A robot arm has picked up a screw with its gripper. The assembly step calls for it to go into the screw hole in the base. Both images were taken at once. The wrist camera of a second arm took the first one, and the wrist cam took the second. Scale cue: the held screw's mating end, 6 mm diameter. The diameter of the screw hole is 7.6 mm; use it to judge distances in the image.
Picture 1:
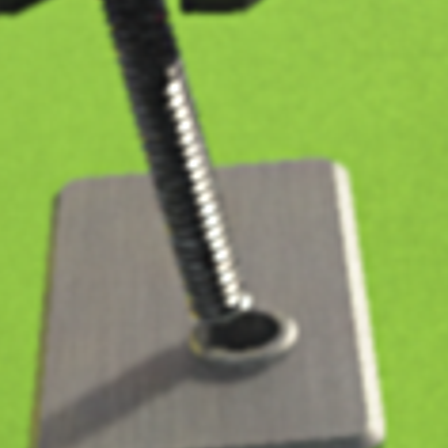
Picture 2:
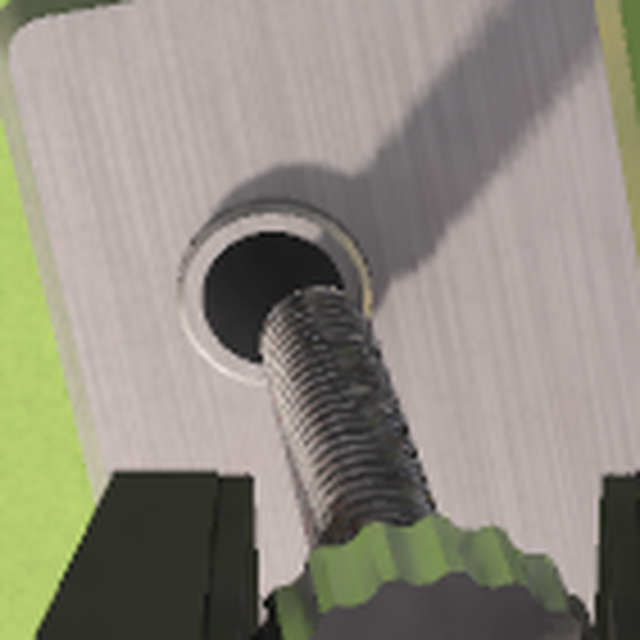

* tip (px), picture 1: [220, 308]
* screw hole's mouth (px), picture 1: [242, 330]
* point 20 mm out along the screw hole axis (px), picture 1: [221, 144]
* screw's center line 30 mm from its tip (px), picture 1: [138, 20]
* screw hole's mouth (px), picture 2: [273, 299]
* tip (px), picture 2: [315, 337]
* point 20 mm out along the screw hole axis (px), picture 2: [250, 452]
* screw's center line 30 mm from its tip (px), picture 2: [393, 599]
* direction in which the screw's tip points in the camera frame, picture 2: [-0.13, -0.33, 0.93]
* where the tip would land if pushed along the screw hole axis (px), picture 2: [317, 326]
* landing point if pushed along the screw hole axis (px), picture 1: [221, 321]
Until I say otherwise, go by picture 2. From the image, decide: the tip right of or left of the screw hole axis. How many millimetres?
right, 2 mm
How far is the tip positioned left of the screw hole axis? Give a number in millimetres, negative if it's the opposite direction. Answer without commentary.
-2
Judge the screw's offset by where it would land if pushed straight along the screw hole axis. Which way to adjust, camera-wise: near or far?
Near.
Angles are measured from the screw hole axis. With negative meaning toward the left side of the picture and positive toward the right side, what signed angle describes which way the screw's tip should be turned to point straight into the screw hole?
+8°
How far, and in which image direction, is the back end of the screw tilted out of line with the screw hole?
8° to the right
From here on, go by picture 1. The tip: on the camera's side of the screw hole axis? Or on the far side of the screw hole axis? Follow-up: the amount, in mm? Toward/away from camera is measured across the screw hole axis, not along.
far side, 2 mm
